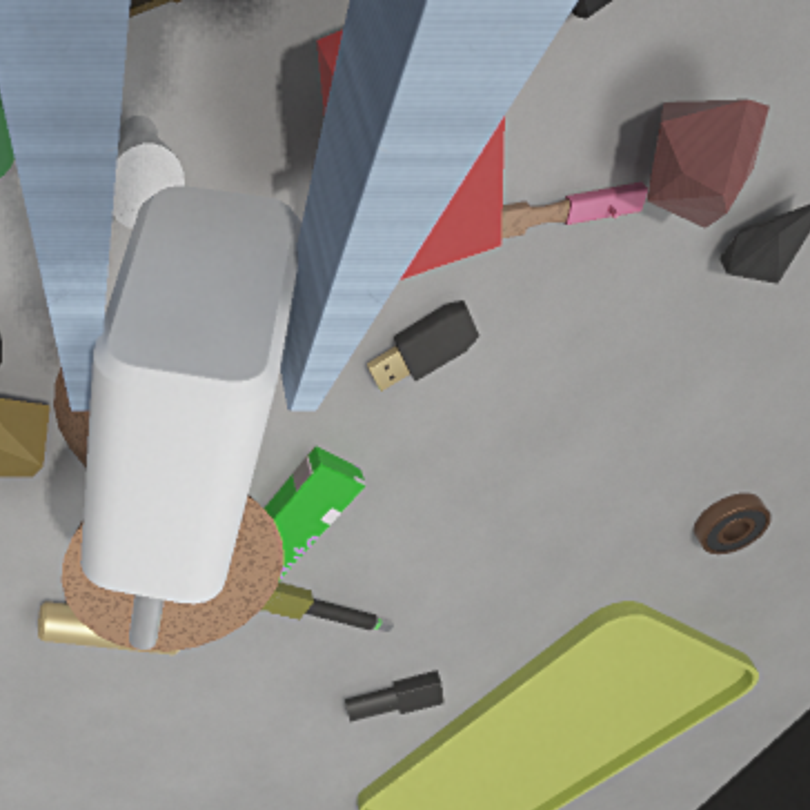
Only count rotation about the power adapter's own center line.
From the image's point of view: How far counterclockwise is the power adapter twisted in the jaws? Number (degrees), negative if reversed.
-13
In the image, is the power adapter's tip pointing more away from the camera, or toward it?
Away
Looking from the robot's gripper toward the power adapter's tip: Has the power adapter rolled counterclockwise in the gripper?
No
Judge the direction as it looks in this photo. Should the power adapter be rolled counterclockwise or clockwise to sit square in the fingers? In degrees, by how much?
Counterclockwise, 13°
